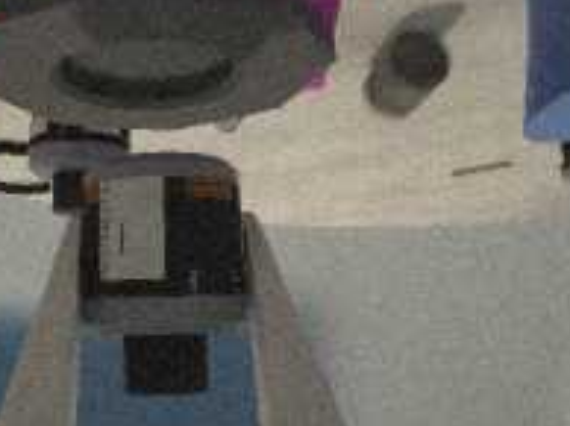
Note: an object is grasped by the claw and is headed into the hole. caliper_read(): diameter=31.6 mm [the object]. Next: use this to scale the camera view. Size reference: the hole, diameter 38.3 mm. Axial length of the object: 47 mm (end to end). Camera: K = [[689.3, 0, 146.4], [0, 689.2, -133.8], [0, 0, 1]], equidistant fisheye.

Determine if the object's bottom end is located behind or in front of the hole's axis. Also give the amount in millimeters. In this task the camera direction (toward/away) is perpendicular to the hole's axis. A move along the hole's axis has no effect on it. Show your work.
Leading end at (161, 168), hole at (146, 80)
Gap along the axis ≈ 19.9 mm
Pushed straight in, it lands at (159, 80)
Its miss has a component of 0.5 px away from the viewer
Scale that way ≈ 1.62 px/mm
Offset = 0.5 / 1.62 = 0.3 mm
Answer: 0.3 mm behind
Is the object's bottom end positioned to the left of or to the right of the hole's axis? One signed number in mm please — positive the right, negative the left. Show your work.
Leading end at (161, 168), hole at (146, 80)
Gap along the axis ≈ 19.9 mm
Pushed straight in, it lands at (159, 80)
Its miss has a component of 12.3 px to the right
Scale that way ≈ 4.62 px/mm
Offset = 12.3 / 4.62 = 2.7 mm
Answer: +2.7
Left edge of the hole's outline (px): (59, 80)
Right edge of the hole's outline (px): (234, 77)
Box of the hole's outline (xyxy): [59, 45, 234, 107]
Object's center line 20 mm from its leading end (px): (163, 262)
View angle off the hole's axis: 69°
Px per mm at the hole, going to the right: 4.6
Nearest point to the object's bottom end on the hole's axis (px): (148, 168)
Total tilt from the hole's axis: 0°
